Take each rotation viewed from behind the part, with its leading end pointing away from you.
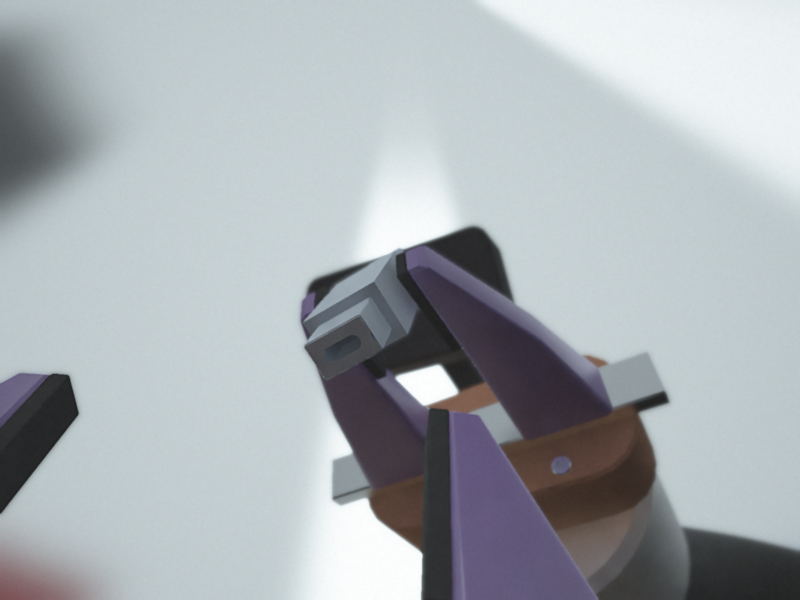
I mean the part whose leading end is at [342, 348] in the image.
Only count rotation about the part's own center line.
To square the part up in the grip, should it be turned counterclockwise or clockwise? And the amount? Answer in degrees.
counterclockwise, 6.1 deg
